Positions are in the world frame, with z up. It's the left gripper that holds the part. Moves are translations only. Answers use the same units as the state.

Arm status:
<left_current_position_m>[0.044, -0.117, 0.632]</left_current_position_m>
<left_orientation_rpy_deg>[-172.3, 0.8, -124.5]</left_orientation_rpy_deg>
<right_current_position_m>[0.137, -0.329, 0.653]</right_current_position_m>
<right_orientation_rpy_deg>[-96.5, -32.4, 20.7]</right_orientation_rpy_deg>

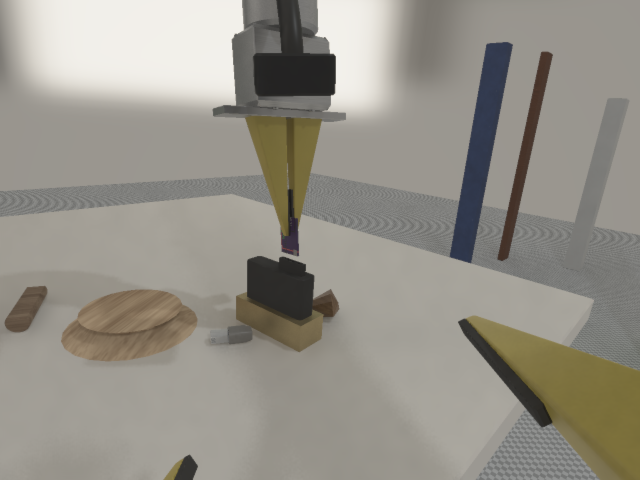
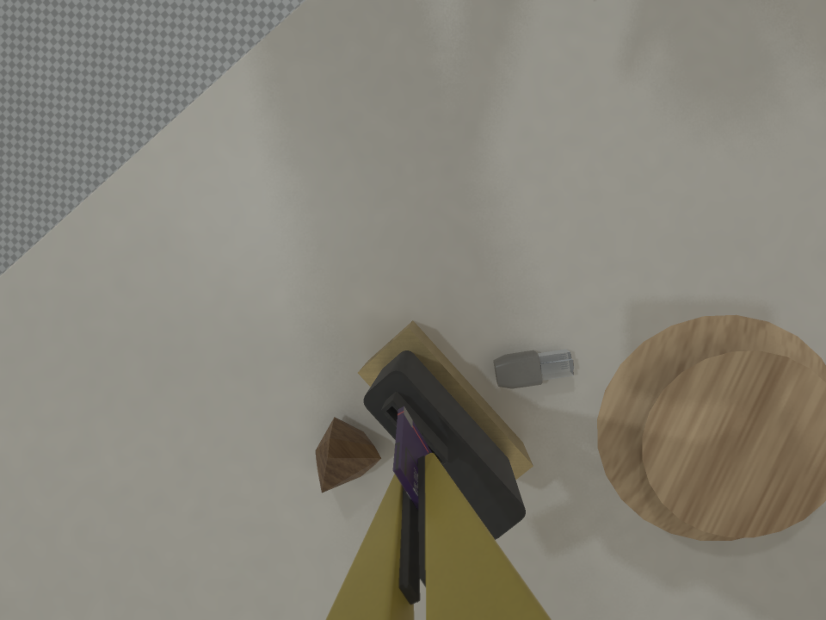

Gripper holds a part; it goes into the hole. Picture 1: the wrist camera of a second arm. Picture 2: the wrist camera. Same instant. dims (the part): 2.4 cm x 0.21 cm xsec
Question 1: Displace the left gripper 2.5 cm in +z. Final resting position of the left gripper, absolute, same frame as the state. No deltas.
[0.044, -0.117, 0.657]
